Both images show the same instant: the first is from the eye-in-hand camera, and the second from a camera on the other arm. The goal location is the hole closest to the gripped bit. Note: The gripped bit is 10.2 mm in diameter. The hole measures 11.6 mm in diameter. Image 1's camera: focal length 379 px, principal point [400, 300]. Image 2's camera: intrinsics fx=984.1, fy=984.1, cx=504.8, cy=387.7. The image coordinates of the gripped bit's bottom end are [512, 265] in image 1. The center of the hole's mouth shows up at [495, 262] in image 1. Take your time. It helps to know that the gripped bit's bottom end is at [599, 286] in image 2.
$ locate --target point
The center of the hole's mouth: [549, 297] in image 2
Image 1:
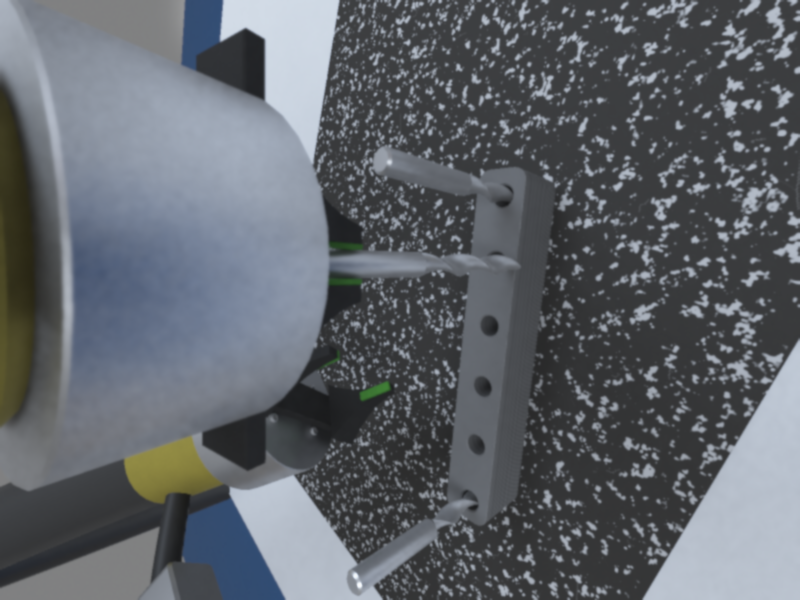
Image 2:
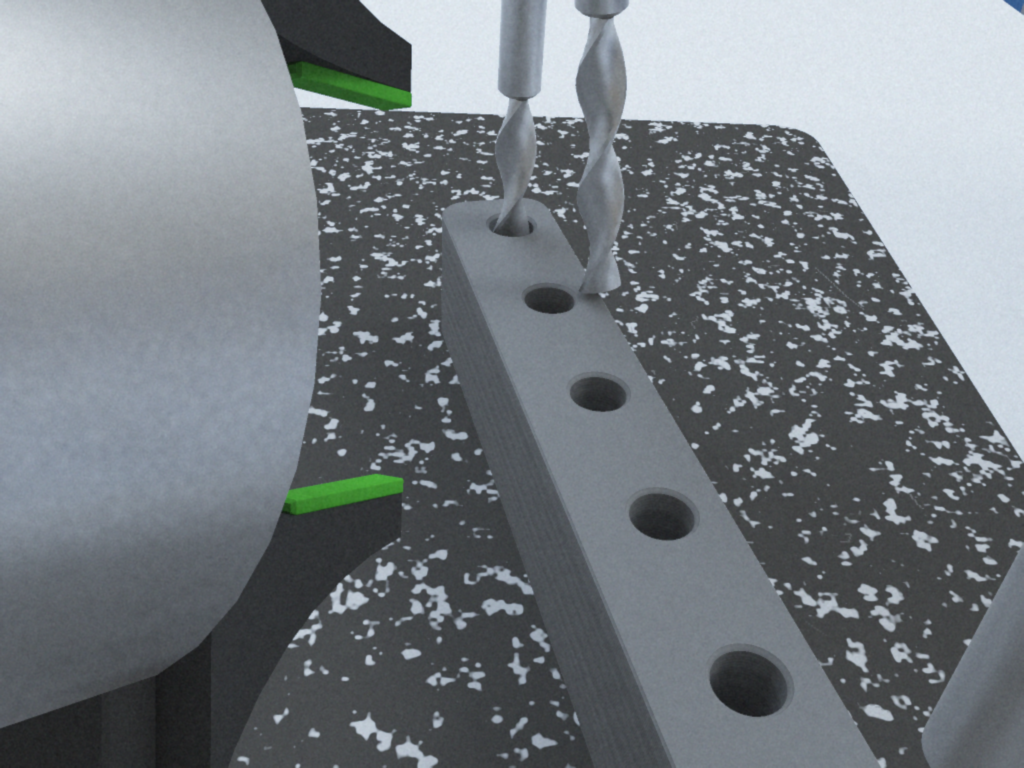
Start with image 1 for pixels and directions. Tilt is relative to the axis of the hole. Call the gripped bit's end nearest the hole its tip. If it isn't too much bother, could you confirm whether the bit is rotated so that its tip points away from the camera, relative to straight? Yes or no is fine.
No

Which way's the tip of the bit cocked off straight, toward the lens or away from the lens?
Toward

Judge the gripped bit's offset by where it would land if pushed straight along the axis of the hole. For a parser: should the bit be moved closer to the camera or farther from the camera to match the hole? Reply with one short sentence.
It should be moved farther from the camera.

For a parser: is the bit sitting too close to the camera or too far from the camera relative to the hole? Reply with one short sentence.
It is too close to the camera.

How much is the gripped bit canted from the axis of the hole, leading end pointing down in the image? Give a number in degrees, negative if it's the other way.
-1

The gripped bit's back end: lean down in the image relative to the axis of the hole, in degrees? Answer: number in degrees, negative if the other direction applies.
1
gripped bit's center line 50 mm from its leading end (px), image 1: [443, 264]
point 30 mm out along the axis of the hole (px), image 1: [462, 260]
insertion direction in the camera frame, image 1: [0.71, -0.04, 0.70]
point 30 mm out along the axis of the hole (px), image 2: [560, 177]
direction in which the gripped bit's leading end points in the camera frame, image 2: [0.06, 0.75, 0.66]
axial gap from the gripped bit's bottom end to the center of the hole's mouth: 2 mm
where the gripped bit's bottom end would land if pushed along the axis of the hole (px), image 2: [598, 294]
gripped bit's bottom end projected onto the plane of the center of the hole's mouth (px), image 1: [514, 265]
